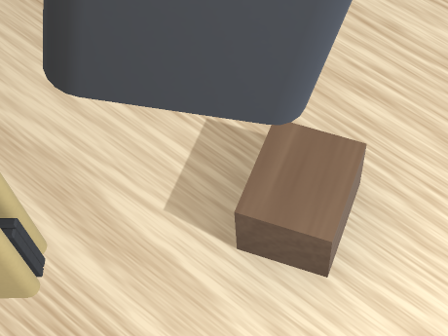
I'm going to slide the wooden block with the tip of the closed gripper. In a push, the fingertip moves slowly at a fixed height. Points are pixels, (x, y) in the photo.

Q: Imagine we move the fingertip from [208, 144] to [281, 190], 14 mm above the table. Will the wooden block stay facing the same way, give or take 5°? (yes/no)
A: yes

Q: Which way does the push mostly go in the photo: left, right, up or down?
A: right
